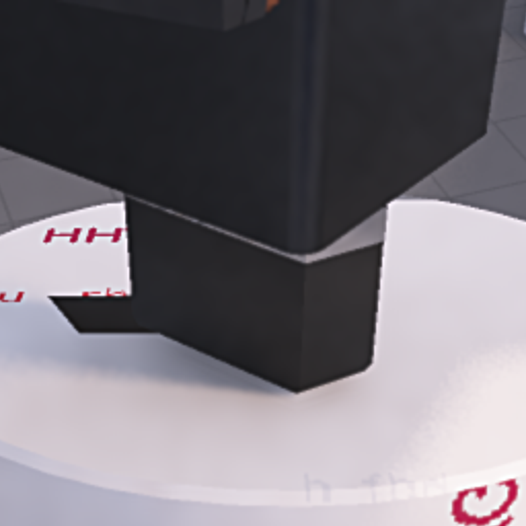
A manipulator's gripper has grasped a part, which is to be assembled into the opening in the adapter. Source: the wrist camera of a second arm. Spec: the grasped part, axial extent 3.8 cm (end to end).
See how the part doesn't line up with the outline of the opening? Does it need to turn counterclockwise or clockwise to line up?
counterclockwise
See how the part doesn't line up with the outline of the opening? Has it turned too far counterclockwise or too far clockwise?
clockwise
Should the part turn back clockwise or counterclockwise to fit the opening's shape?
counterclockwise
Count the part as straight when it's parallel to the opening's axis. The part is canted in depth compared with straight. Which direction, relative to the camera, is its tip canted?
Away from the camera
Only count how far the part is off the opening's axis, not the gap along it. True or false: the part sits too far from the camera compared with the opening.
False
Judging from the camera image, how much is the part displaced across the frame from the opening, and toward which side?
3 mm toward the right
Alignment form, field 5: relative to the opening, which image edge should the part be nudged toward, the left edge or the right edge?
Left edge
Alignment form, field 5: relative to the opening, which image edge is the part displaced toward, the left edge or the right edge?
Right edge
